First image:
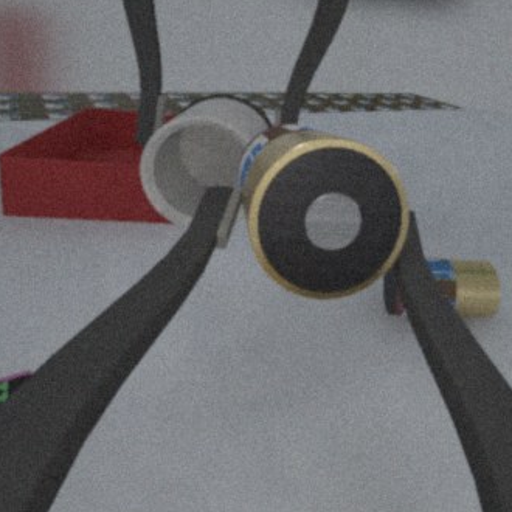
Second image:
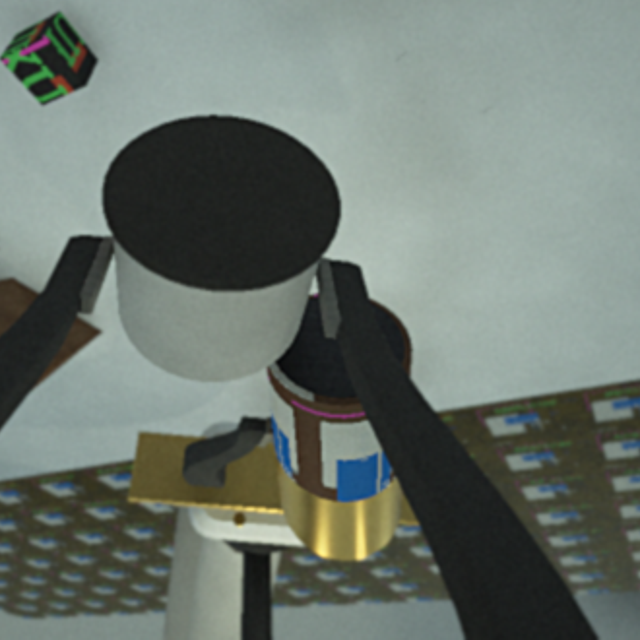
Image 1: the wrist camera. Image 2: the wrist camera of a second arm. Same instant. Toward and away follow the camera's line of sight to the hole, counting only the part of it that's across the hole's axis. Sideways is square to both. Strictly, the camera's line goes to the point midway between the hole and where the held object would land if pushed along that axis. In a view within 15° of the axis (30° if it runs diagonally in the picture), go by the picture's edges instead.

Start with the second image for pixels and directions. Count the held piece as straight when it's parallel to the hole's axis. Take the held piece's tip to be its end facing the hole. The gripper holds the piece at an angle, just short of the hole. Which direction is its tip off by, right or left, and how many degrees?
Left, 14 degrees

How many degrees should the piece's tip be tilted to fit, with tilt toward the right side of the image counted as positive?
14°

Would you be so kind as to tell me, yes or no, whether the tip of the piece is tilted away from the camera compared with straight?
Yes

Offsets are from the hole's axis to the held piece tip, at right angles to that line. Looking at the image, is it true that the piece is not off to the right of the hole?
No

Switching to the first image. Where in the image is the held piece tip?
(288, 174)

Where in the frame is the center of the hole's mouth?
(202, 175)

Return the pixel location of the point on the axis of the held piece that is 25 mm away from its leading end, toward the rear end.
(301, 188)

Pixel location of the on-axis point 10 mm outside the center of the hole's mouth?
(193, 185)

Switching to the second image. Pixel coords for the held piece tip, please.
(336, 341)

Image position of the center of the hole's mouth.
(211, 294)

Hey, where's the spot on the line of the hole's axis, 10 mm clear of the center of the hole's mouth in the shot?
(208, 319)

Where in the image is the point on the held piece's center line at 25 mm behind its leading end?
(338, 412)

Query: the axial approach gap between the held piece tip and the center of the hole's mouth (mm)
4.8

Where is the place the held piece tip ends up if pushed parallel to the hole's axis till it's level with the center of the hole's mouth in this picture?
(341, 329)

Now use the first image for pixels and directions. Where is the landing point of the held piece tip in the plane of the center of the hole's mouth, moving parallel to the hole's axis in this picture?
(290, 169)
